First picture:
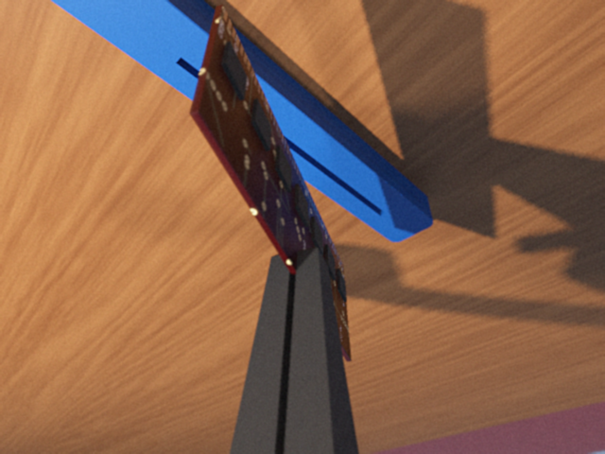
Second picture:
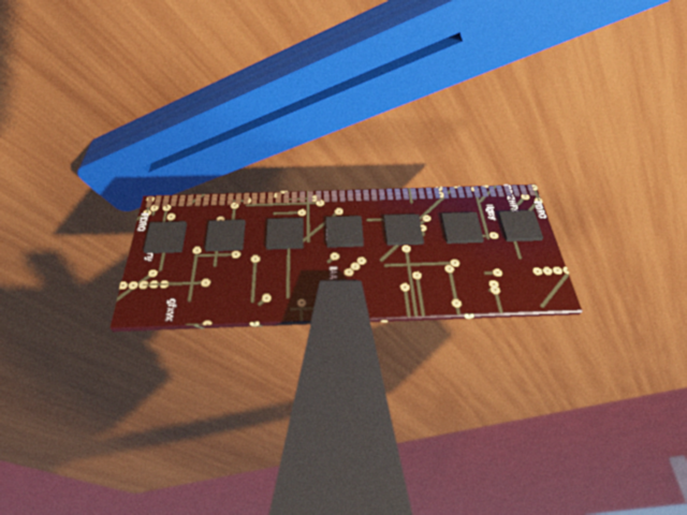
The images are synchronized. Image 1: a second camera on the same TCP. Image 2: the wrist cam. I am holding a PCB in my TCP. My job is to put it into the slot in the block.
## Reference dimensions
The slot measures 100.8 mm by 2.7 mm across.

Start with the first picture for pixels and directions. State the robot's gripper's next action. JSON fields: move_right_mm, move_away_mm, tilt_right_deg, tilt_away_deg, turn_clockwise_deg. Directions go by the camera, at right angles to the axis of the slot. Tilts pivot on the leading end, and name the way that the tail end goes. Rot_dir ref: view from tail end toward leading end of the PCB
{"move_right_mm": 0.6, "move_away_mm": 16.7, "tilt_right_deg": 0, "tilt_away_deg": 3, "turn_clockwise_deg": -26}
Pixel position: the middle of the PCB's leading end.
(297, 170)
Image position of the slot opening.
(299, 151)
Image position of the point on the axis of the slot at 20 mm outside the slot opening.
(299, 193)
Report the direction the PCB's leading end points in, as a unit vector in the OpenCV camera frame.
[-0.01, -0.77, 0.64]
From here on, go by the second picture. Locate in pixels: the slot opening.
(283, 111)
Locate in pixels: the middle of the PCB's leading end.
(341, 191)
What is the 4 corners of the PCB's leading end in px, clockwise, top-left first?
(153, 195), (525, 183), (523, 188), (155, 199)
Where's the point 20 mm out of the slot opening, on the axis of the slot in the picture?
(278, 160)
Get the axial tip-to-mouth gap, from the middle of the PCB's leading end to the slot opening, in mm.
26 mm
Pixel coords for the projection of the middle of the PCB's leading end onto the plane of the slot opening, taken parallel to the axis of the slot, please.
(341, 125)
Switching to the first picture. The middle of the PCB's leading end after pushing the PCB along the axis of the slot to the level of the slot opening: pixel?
(297, 113)
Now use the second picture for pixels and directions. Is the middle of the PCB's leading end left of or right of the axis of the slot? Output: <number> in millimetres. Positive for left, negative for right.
-16
